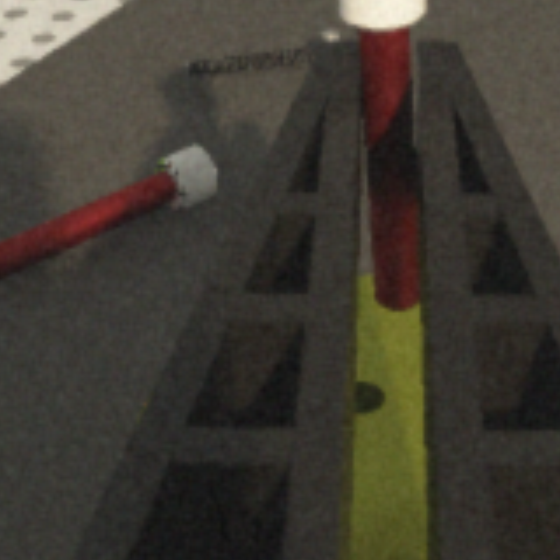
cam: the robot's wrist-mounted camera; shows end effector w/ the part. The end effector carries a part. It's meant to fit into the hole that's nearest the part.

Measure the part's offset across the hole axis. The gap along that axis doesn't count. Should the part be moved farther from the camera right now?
Yes
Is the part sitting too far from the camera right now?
No
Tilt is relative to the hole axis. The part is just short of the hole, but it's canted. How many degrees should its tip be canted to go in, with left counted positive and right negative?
+2°
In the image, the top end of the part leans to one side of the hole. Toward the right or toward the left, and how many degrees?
Toward the left, 2°
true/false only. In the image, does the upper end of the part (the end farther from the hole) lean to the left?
true
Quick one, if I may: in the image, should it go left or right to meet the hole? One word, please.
left
